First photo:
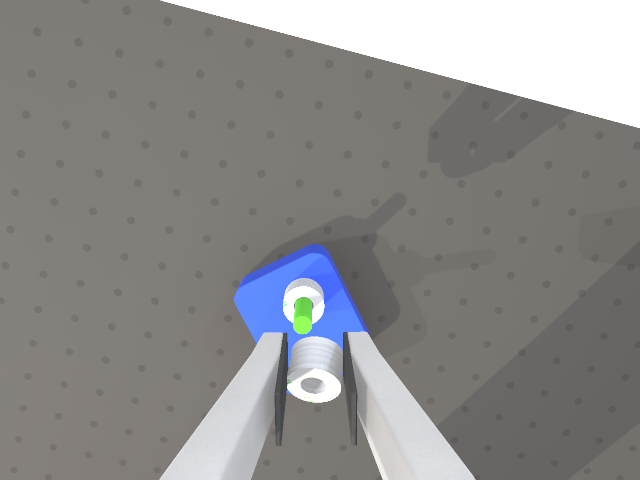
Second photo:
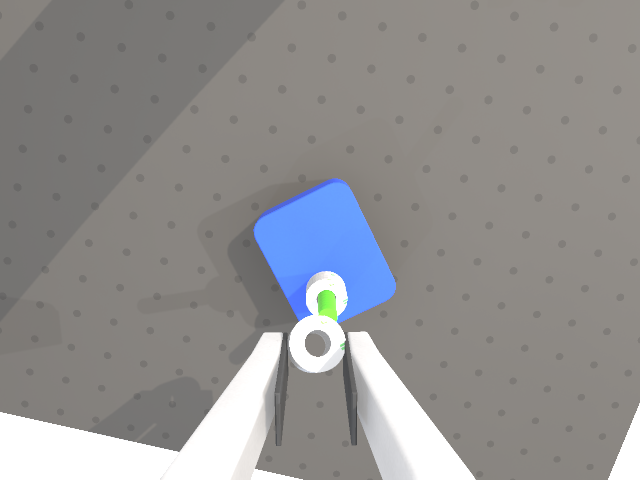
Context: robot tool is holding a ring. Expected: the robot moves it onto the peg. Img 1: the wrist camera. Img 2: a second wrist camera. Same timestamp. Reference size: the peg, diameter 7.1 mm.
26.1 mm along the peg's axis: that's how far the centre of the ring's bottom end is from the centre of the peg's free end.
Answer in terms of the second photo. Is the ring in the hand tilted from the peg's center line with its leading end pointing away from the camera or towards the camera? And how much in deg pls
Away, 26 deg
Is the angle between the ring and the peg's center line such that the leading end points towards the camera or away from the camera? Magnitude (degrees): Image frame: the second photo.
Away, 26 deg
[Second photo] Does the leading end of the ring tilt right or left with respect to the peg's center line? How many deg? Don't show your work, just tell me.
Left, 8 deg
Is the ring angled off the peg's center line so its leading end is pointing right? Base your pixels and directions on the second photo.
No
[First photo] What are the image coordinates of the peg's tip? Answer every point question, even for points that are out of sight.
x=302, y=325
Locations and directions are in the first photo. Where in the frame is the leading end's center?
x=317, y=353
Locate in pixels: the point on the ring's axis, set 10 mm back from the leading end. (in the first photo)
x=314, y=378
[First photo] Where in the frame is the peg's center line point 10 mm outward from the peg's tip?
x=301, y=335
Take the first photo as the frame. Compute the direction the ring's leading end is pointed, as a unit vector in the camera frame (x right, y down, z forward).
[0.12, -0.62, 0.77]
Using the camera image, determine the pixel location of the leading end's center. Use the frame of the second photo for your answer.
x=313, y=345
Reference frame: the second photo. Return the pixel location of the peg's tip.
x=327, y=317
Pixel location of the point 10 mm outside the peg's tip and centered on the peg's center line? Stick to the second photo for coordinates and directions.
x=328, y=327
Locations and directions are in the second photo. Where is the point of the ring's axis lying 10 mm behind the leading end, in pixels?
x=316, y=343
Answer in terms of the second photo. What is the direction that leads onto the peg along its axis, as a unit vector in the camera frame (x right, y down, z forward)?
[0.00, -0.21, 0.98]
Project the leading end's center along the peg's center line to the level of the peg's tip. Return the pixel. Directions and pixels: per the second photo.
x=313, y=318
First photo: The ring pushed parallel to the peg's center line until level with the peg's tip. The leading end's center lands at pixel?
x=317, y=324
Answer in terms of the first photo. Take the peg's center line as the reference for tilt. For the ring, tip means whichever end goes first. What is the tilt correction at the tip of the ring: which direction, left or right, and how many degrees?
Left, 6°
